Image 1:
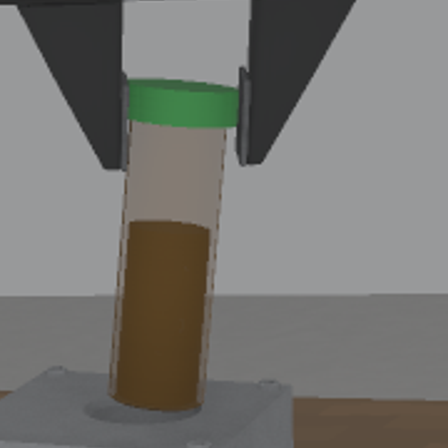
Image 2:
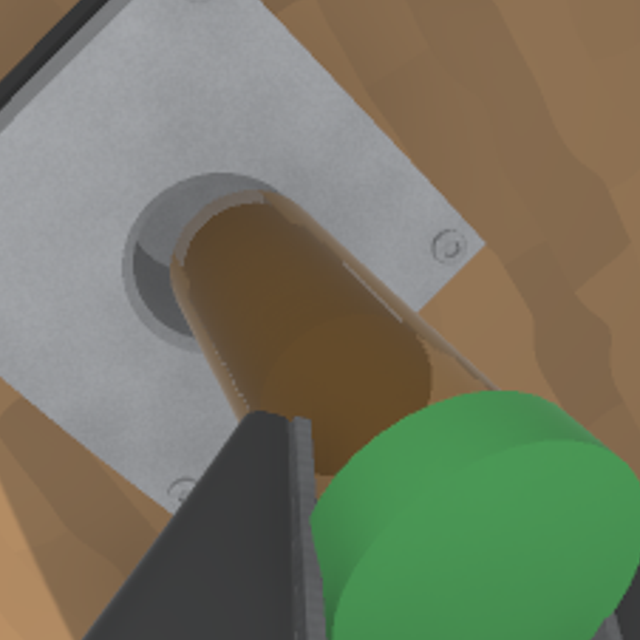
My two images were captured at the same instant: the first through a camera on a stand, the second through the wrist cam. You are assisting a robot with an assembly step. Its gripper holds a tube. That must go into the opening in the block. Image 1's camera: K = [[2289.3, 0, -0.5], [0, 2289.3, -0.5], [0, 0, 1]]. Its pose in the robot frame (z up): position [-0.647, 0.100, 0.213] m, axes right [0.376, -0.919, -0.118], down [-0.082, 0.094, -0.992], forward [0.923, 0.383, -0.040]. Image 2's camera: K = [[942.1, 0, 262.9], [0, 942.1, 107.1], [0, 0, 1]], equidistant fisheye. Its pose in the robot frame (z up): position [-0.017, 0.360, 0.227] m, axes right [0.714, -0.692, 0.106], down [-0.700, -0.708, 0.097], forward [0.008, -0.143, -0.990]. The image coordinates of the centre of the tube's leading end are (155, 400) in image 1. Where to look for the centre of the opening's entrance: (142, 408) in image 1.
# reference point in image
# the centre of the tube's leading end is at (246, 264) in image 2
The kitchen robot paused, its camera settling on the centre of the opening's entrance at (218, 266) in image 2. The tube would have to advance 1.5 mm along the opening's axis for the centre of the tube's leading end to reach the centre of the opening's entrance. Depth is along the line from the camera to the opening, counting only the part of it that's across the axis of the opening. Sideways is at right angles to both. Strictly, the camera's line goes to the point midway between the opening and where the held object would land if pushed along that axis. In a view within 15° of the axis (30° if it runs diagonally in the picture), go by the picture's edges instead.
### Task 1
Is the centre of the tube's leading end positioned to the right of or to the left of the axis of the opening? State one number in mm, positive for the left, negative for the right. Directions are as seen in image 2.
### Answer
-5
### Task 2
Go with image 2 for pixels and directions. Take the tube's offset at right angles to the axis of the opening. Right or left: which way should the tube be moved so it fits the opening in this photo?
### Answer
left
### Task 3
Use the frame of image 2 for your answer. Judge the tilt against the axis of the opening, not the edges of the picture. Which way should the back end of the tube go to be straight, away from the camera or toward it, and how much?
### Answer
Toward the camera, 4 degrees.
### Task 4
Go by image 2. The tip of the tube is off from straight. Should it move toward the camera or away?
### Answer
away
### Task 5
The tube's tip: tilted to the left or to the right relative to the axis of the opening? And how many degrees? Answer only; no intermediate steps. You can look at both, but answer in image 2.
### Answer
Left, 5 degrees
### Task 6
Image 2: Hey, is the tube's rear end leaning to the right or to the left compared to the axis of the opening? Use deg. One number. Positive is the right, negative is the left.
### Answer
5
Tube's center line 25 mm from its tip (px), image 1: (162, 314)
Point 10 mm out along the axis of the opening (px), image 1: (141, 374)
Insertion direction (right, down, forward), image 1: [0.03, 1.00, 0.08]
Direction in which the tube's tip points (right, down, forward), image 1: [-0.08, 1.00, 0.06]
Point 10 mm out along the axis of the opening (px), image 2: (226, 286)
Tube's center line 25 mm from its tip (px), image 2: (289, 321)
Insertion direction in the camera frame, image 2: [-0.17, -0.16, 0.97]
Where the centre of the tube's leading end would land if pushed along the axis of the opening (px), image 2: (245, 261)
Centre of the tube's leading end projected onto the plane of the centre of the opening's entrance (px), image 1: (155, 405)
